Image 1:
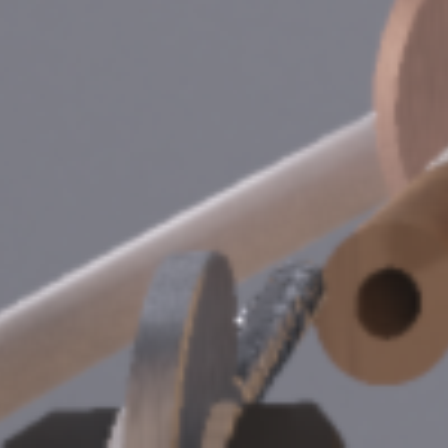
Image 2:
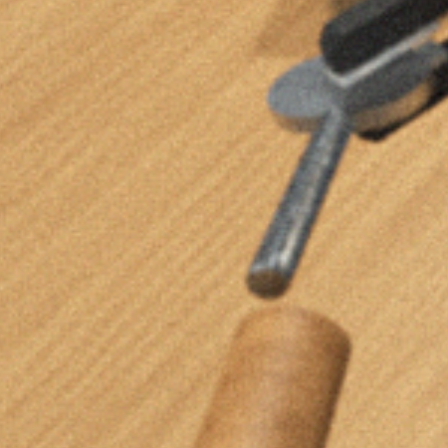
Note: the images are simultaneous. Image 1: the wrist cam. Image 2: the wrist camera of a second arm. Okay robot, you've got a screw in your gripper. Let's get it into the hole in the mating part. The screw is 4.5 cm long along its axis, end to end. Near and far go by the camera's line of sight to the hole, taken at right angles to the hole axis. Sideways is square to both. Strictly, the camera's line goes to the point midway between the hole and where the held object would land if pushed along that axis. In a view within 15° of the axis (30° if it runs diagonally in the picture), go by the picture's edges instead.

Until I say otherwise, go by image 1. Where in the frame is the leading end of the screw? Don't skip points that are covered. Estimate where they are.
[297, 290]
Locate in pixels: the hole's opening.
[388, 303]
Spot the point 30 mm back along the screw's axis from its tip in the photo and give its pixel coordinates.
[208, 413]
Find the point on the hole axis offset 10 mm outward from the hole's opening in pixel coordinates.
[349, 344]
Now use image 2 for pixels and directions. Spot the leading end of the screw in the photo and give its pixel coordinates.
[266, 284]
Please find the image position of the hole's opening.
[294, 342]
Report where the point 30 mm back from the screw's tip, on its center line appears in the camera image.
[338, 119]
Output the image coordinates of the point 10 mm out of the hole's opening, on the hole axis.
[318, 267]
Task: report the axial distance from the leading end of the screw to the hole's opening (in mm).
3 mm
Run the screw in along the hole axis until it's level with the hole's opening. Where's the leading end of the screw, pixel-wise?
[258, 305]
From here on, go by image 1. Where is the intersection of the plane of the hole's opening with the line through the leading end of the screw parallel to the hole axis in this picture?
[308, 280]
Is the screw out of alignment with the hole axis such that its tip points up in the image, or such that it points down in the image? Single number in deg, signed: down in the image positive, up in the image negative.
2
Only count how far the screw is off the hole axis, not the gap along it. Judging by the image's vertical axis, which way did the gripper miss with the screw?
Up
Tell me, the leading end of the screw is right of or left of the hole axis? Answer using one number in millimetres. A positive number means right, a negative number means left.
-7
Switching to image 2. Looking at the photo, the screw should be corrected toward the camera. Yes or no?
No
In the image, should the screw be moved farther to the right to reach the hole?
Yes
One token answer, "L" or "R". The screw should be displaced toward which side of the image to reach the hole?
R
